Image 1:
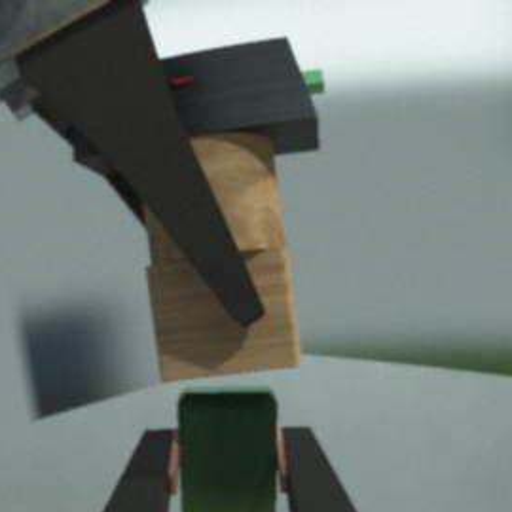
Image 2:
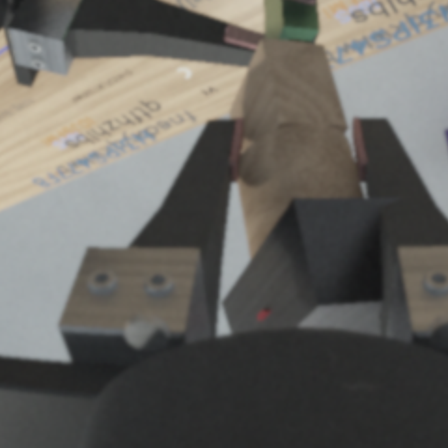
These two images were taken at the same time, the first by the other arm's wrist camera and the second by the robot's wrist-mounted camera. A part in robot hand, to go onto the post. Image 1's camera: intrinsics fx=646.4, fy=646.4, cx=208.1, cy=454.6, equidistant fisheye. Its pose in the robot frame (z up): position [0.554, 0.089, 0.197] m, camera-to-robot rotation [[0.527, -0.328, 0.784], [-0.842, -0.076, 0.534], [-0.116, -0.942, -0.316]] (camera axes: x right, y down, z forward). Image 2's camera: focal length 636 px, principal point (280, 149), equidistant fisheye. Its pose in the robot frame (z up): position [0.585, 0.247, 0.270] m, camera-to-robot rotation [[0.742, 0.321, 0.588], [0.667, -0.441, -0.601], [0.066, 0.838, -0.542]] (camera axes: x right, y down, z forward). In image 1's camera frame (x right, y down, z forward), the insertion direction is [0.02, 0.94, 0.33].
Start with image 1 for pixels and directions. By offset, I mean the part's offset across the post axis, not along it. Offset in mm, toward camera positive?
4 mm

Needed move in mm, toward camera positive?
-4 mm

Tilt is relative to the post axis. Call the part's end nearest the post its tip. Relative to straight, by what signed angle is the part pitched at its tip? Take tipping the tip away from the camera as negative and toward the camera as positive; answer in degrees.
+7°

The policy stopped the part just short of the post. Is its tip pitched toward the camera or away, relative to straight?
Its tip is pitched toward the camera.

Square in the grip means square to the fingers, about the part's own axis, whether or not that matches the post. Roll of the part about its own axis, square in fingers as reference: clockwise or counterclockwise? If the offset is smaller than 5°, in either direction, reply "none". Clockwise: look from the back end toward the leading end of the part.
clockwise

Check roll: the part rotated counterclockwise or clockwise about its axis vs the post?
clockwise

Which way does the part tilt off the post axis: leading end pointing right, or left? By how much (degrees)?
6° right

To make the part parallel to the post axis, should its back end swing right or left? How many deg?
6° right

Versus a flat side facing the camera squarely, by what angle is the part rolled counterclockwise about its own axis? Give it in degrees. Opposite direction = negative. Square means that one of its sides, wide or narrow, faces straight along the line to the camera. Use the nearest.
-9
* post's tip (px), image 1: (227, 389)
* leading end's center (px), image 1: (234, 370)
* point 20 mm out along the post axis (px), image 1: (225, 299)
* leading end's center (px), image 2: (274, 79)
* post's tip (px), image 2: (292, 61)
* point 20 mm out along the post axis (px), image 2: (296, 129)
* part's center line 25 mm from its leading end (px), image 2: (293, 164)
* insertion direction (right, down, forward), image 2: [-0.04, -0.88, 0.47]
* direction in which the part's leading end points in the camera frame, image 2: [-0.18, -0.83, 0.53]
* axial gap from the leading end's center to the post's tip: 5 mm
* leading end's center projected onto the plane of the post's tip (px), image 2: (273, 63)
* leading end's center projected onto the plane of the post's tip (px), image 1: (234, 393)

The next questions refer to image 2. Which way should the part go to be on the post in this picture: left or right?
right

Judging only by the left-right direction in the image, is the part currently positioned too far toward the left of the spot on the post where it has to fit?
Yes
